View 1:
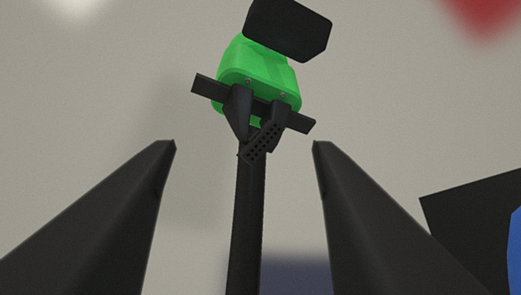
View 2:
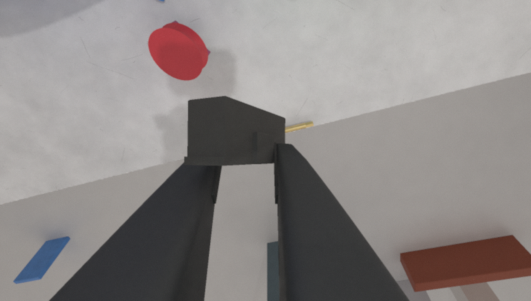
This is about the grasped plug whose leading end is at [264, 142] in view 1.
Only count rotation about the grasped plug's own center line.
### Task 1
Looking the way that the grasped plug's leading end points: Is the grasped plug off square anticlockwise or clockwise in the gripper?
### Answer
anticlockwise

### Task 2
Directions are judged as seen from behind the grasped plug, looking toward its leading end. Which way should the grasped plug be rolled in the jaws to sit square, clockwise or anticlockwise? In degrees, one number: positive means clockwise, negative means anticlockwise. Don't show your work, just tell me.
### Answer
+26

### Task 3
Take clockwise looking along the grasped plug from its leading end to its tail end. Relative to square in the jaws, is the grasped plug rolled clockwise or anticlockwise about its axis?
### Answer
clockwise
